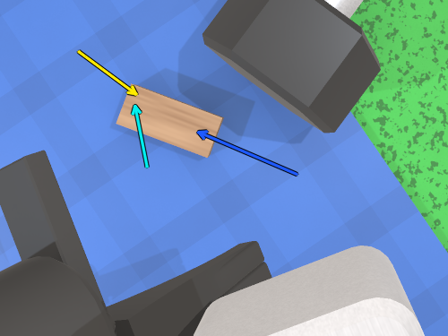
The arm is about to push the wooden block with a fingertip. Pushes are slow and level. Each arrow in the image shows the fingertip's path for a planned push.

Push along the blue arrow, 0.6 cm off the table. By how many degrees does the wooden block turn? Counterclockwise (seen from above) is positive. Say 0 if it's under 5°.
0
